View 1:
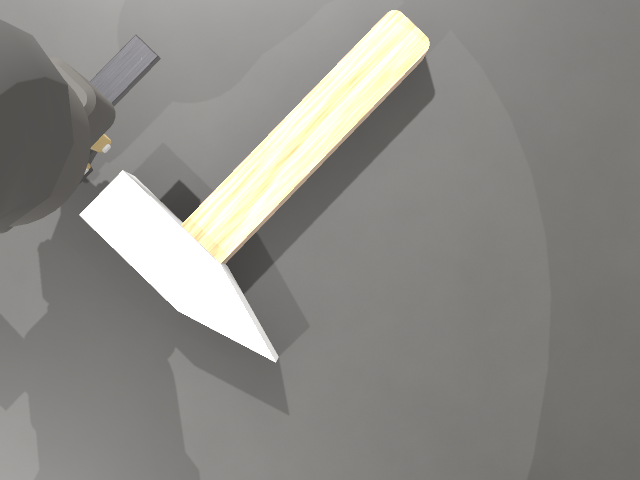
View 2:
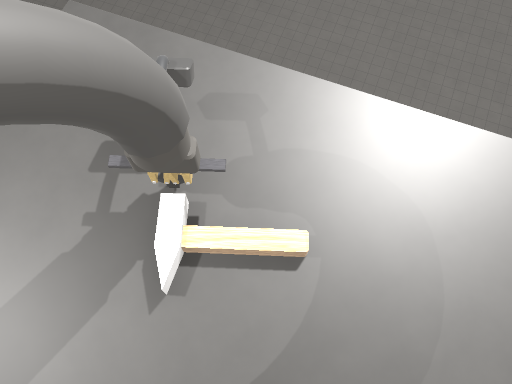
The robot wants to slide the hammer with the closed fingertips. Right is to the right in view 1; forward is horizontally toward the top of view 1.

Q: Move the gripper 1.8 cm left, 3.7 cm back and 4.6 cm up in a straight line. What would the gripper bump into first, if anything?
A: Nothing
